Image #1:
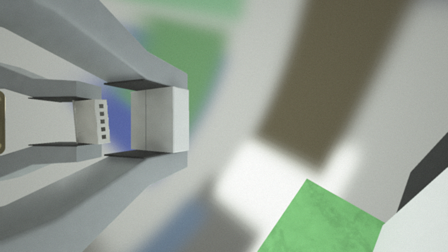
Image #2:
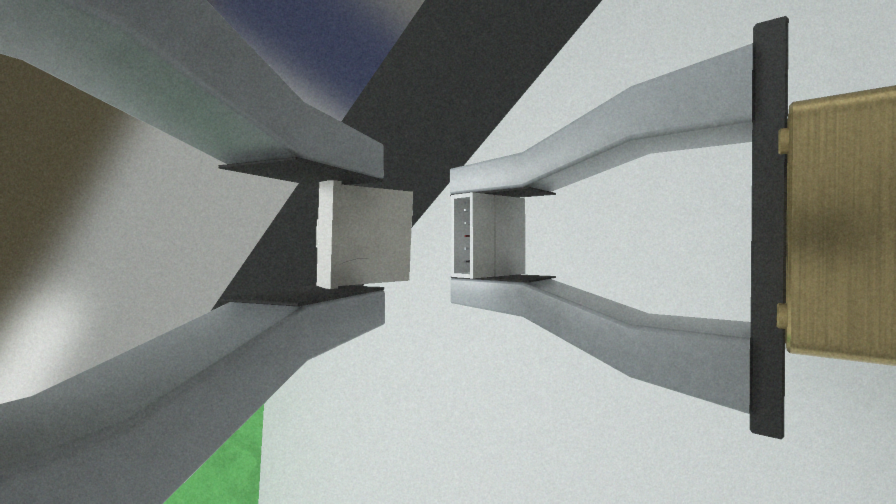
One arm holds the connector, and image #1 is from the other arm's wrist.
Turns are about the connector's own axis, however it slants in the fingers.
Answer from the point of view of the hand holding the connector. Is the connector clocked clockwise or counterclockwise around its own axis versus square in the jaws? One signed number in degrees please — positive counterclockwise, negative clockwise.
-5

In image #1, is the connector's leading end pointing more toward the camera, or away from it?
toward

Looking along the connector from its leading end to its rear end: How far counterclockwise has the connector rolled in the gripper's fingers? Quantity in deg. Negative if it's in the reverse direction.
5

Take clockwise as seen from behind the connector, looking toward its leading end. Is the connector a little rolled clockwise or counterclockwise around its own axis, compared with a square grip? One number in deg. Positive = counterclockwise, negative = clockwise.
-5
